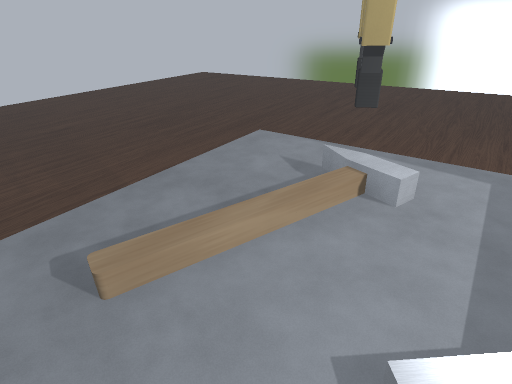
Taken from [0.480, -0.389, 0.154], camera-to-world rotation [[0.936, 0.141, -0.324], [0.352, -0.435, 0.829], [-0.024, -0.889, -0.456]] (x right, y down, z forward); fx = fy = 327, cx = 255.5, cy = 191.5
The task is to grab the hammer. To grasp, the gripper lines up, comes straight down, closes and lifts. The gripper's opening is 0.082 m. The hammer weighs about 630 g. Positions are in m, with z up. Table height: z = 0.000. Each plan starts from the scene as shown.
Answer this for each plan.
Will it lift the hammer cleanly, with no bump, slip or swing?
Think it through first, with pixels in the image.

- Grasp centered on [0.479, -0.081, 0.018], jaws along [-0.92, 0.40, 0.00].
Open fingertips: [333, 167] and [413, 191]
Their height above the table: 0.018 m
Way in: clear.
The fingers overlap it by 0.011 m from their tips.
Width at the pads: 0.066 m
Once gripped, the pads press on it about 15° from head-on.
Weight: about 630 g
Center of mass: [356, 178], 0.015 m horizontally from the middle of where it's gripped
The pads can hold that.
Answer: Yes

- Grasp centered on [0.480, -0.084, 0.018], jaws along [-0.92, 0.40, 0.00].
Open fingertips: [334, 169] and [415, 192]
Their height above the table: 0.018 m
Way in: clear.
The fingers overlap it by 0.011 m from their tips.
Width at the pads: 0.064 m
Once gripped, the pads press on it about 10° from head-on.
Weight: about 630 g
Center of mass: [356, 178], 0.016 m horizontally from the middle of where it's gripped
The pads can hold that.
Answer: Yes
